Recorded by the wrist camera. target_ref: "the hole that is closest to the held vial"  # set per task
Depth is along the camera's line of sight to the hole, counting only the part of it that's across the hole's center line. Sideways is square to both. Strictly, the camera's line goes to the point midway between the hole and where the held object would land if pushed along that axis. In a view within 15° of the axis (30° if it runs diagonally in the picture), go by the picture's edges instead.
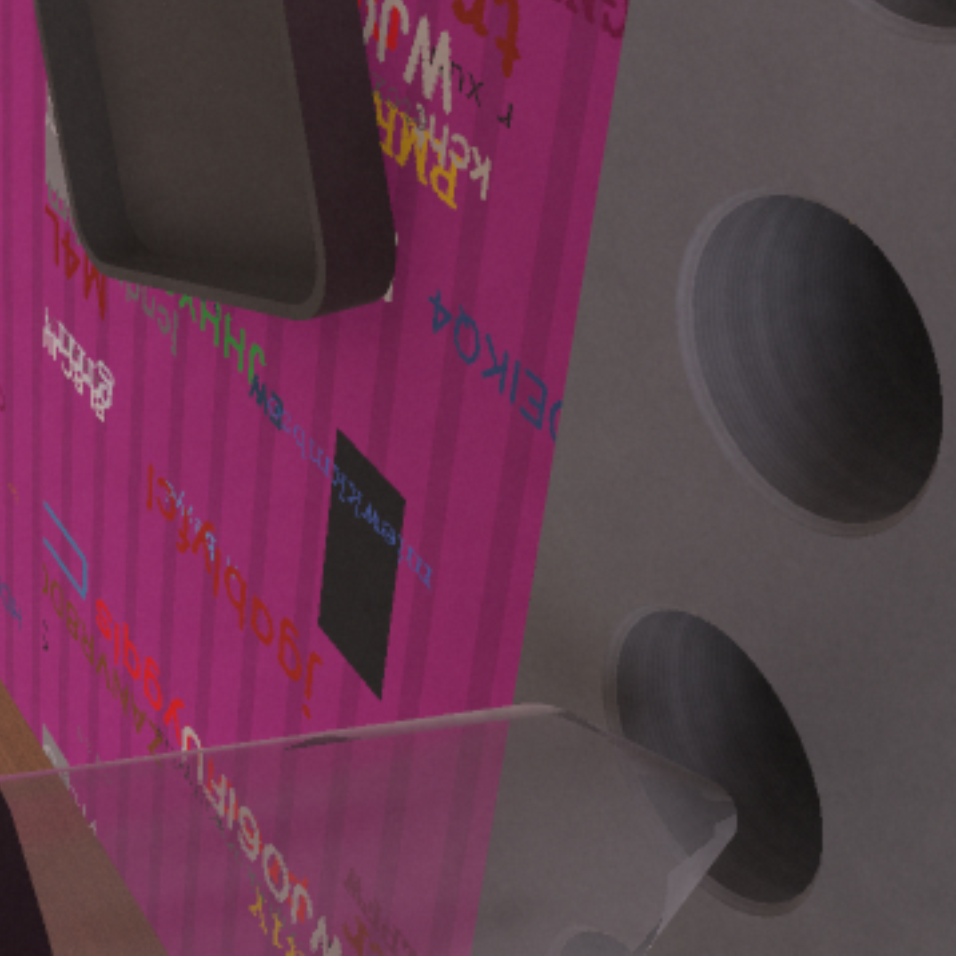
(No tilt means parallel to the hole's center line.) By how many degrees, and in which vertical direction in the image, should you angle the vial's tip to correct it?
5° up
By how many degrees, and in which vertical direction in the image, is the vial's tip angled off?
5° down
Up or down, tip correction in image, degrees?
Up 5°
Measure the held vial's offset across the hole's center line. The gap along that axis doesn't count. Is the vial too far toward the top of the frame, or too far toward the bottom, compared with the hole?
Too far toward the bottom
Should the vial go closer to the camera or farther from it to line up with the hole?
Farther
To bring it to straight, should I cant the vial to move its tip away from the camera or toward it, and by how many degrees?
Tip toward the camera, 20°
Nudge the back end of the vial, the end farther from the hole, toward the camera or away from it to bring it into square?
Away from it
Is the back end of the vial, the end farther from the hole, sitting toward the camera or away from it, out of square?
Toward the camera
